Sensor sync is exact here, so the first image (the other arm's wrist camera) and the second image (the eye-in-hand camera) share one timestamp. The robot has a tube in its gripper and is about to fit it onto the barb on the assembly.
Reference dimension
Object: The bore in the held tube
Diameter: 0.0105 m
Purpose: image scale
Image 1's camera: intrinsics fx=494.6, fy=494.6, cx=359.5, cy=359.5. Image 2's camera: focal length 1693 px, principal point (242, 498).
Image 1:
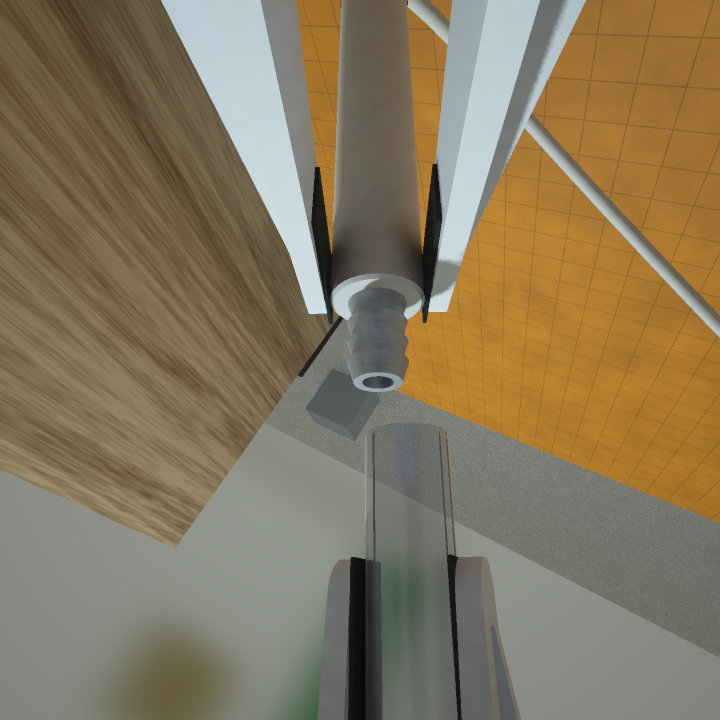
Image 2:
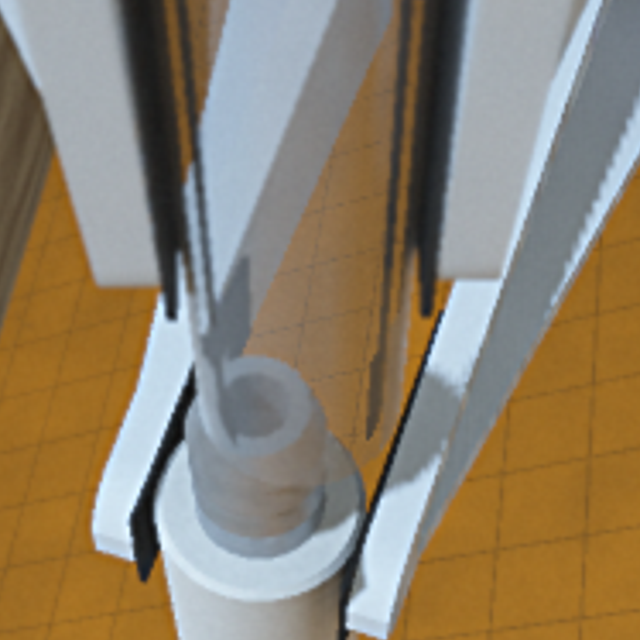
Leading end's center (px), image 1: (406, 434)
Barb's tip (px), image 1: (378, 382)
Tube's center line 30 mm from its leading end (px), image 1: (414, 657)
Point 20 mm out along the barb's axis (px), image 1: (379, 512)
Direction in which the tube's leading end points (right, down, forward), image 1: [0.00, -0.90, 0.43]
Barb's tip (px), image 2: (254, 405)
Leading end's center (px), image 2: (300, 398)
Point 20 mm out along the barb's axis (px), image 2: (243, 237)
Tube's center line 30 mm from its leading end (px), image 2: (295, 91)
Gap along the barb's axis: 7.8 mm
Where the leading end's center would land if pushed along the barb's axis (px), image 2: (300, 455)
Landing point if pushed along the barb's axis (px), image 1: (404, 388)
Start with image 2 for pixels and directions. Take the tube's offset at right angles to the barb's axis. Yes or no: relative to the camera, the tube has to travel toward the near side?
No
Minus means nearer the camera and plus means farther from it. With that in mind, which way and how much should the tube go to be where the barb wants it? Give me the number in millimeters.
+4.0 mm
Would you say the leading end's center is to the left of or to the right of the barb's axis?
Right
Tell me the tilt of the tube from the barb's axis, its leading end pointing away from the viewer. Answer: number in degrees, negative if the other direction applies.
0.3
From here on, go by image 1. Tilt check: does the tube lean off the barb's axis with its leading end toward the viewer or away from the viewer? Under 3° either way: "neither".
neither
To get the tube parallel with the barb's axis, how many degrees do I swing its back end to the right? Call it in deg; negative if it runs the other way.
-0.1
